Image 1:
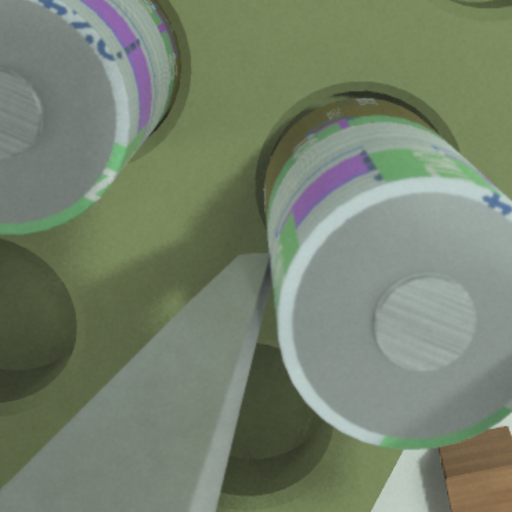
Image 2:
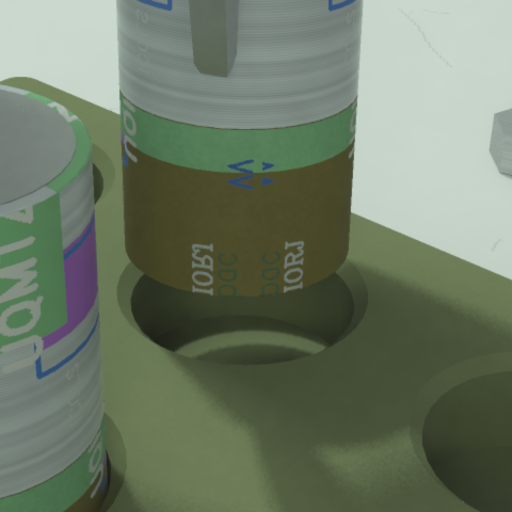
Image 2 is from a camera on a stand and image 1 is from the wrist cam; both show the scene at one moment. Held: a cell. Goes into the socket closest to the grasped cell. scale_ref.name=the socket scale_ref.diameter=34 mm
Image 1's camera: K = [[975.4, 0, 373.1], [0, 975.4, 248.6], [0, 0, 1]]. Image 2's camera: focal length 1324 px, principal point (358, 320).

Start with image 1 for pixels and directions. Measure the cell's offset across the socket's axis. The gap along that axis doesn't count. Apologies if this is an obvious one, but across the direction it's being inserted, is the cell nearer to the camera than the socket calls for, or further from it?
nearer
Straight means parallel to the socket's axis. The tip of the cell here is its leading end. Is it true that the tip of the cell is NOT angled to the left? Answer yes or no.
no
